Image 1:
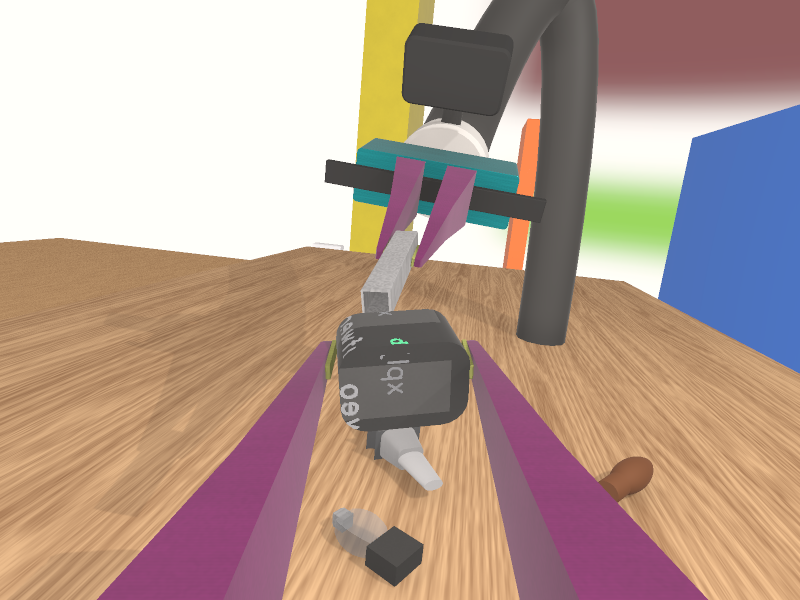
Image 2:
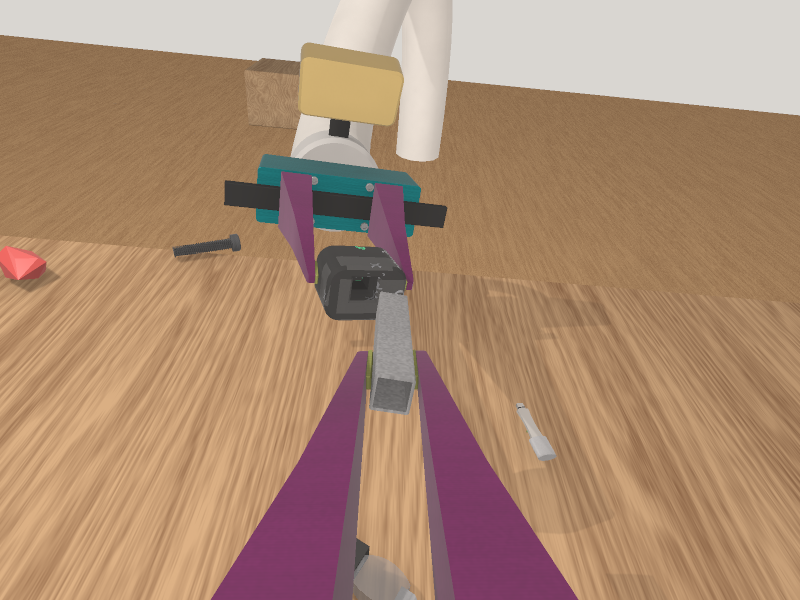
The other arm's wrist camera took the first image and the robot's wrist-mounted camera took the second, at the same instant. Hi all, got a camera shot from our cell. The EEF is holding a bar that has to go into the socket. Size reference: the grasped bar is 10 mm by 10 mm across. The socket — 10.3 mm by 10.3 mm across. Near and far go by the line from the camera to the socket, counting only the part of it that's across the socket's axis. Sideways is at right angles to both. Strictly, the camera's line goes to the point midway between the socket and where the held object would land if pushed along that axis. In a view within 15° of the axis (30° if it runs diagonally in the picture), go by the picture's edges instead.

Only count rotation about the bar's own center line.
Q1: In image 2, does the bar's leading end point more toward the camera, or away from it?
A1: away
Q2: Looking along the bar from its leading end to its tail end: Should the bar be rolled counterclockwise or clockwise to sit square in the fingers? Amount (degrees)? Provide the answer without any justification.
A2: clockwise, 10.4°
